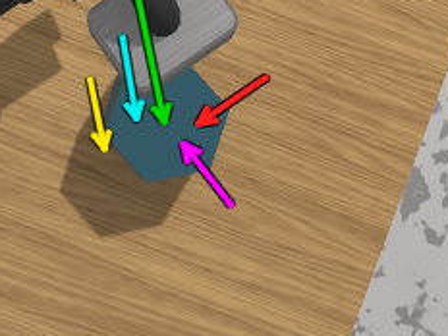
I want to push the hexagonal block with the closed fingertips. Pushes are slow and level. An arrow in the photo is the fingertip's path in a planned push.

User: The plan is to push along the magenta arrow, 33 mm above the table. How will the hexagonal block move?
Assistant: It slides along with almost no turn.
